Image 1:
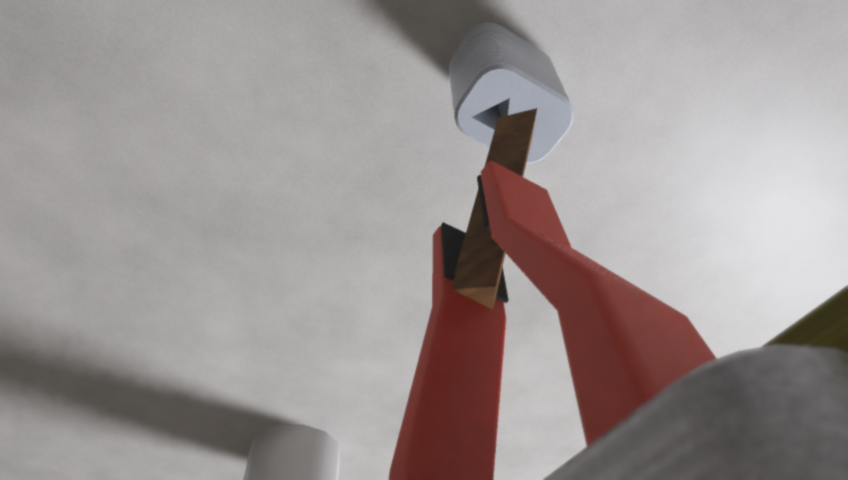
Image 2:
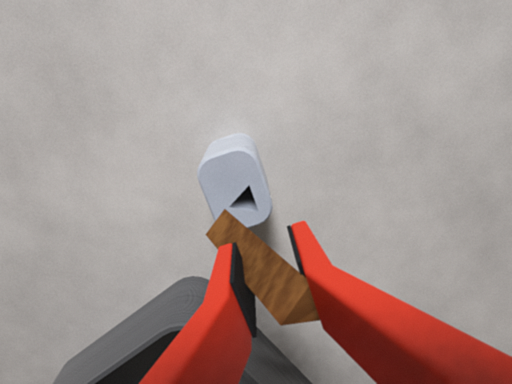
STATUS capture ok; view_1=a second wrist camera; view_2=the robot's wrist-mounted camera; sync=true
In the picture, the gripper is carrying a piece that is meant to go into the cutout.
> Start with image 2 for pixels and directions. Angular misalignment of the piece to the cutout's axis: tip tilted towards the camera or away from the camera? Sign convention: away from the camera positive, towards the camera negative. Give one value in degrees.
+5
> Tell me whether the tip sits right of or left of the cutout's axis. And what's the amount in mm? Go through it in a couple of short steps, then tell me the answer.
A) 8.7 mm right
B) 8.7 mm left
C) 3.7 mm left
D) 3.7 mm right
Tip at [221, 226], cutout at [245, 201]
Gap along the axis ≈ 18.2 mm
Pushed straight in, it lands at [224, 208]
Its miss has a component of 20.5 px left
Scale that way ≈ 2.35 px/mm
Offset = 20.5 / 2.35 = 8.7 mm
Answer: B
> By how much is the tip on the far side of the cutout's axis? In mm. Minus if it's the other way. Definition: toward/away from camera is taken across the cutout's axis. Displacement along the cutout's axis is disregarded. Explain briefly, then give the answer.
Image 2: tip at [221, 226], cutout at [245, 201]
Image 1: tip at [522, 121], cutout at [495, 117]
Let g be the gap along the axis, d the offset away from image 2's camera, and s the offset to the right in image 2
s ≈ -8.7 mm
In image 2 it looks 9.2 mm out along the axis: 0.35 g + 0.93 d + 0.08 s = 9.2
In image 1 it looks 3.0 mm out along the axis: 0.48 g - 0.83 d + 0.3 s = 3.0
Solving: g = 18.2 mm, d = 3.8 mm
Answer: +3.8
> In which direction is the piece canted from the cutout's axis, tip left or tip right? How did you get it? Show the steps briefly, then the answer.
Tip at [221, 226]
50 mm back along its center line: [289, 294]
If it were straight, that would be at [208, 313]
The difference has a component of 80.6 px right
At about 4.07 px/mm, that's 80.6 / 4.07 = 19.8 mm
Its rear end leans asin(19.8 / 50) = 23° that way, so its tip points left
Answer: left
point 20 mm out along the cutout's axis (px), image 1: [503, 150]
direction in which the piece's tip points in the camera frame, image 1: [0.26, -0.81, 0.53]
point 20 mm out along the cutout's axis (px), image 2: [245, 220]
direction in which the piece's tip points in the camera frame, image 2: [-0.43, -0.26, 0.87]
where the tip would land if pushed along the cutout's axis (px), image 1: [513, 93]
